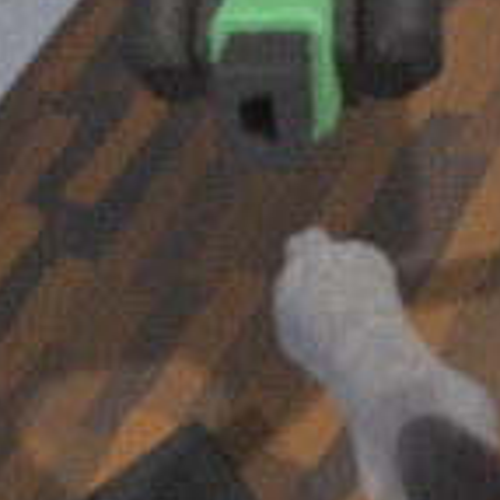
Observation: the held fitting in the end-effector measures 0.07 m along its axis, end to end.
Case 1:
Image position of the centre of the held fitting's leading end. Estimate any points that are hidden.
[305, 258]
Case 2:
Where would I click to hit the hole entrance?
[257, 122]
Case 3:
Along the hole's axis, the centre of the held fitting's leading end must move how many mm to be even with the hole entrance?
18.1 mm
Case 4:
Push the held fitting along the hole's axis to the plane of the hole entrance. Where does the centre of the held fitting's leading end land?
[330, 146]
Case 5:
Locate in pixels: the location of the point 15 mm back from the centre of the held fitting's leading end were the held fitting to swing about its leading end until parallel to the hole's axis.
[281, 376]
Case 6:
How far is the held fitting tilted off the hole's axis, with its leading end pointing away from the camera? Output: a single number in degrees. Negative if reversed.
8
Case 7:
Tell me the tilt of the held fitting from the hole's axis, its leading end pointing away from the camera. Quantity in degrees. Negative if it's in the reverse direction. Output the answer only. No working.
8
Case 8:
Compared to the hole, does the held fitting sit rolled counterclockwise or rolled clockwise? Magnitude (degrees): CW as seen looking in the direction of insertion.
0°
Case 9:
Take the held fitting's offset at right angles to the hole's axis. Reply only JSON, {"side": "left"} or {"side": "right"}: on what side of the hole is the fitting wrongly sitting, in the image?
{"side": "right"}
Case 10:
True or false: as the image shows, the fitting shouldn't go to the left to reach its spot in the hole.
False
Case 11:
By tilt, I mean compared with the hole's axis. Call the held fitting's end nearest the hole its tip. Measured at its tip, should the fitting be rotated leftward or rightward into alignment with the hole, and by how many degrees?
Rightward, 20°
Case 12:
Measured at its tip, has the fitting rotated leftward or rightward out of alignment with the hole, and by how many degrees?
Leftward, 20°
